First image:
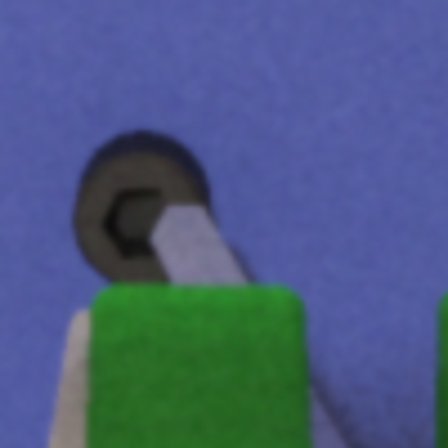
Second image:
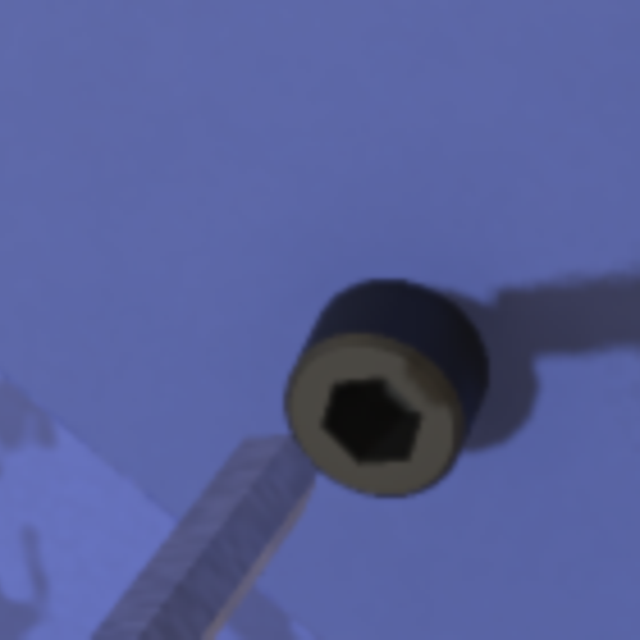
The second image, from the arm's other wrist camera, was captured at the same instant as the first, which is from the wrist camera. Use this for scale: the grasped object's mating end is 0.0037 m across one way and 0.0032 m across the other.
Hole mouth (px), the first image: [140, 223]
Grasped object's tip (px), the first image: [184, 236]
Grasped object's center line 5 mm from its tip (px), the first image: [196, 257]
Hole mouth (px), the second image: [371, 421]
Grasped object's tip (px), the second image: [275, 472]
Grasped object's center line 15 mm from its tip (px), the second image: [169, 616]
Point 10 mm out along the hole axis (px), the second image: [314, 543]
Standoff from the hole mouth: 10.6 mm
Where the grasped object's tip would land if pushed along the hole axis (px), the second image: [338, 345]
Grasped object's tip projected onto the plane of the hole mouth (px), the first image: [189, 182]
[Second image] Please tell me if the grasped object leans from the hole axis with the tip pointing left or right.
Right
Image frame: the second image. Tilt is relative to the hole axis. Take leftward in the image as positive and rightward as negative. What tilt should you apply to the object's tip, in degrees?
4.2°
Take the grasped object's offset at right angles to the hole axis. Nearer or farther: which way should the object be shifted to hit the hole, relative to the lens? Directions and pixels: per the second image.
Farther
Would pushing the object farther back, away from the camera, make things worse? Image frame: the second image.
No
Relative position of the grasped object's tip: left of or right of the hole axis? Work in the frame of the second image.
Left
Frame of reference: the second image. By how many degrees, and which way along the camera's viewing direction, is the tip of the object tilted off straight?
8.1° away from the camera
